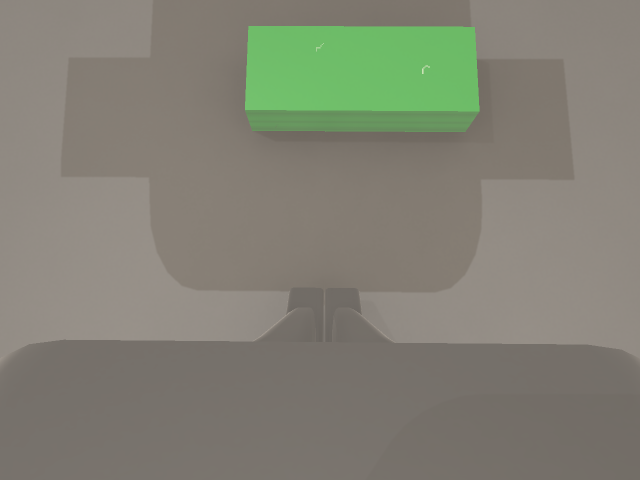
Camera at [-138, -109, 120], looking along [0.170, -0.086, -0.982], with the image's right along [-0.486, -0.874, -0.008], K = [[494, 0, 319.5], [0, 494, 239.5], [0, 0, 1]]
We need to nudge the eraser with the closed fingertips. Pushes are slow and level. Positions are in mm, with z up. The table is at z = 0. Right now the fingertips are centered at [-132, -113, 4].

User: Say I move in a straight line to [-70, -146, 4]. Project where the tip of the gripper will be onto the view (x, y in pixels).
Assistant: [319, 31]

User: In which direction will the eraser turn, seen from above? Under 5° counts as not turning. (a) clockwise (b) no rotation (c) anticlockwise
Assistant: a
